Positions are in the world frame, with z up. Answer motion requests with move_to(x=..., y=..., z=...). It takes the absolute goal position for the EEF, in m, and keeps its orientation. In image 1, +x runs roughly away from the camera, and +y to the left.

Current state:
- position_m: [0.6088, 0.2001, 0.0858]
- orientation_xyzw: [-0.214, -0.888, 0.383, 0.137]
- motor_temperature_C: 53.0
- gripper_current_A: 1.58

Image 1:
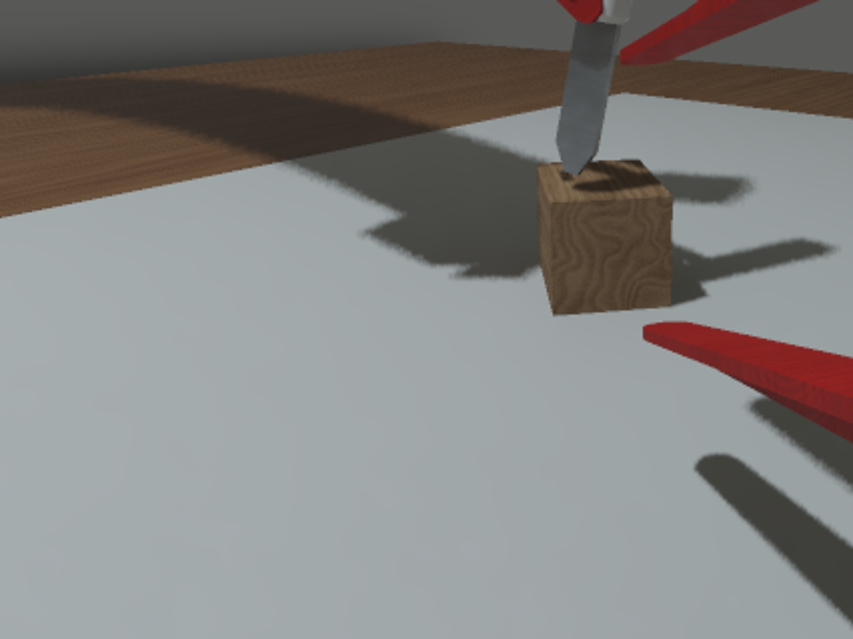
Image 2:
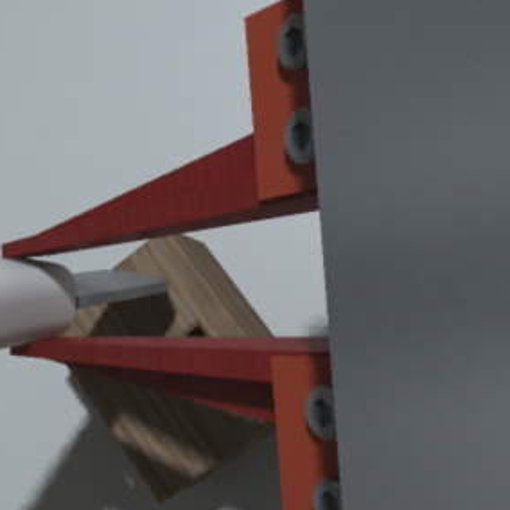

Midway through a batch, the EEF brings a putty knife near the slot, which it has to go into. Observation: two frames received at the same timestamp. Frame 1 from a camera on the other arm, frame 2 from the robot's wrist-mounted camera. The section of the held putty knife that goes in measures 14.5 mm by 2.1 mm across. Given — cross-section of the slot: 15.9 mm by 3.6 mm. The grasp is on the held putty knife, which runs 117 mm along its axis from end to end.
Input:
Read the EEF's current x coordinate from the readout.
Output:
0.6088
